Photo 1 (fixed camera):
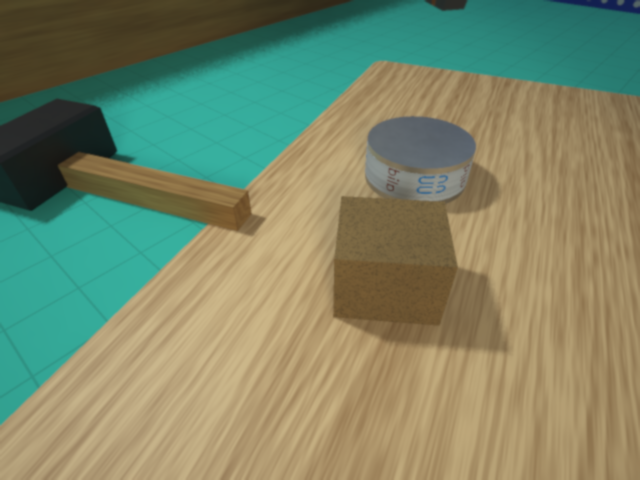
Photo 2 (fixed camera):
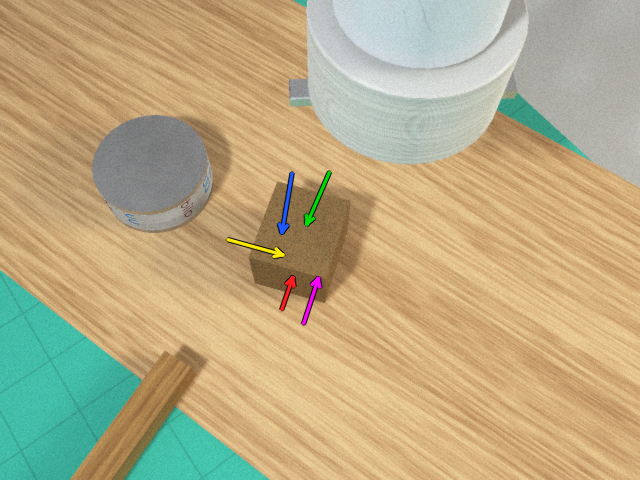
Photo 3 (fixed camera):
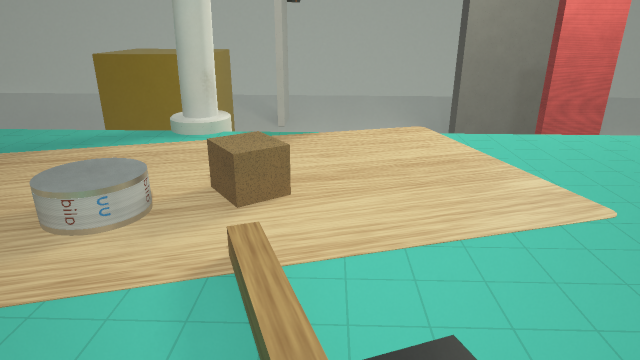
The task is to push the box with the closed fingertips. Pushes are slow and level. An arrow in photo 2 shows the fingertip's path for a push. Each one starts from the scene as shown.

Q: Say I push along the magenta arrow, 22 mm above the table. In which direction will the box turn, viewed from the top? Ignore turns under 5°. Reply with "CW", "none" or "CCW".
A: CCW

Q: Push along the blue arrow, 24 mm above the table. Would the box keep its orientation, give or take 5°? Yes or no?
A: No

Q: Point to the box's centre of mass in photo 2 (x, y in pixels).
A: (301, 243)
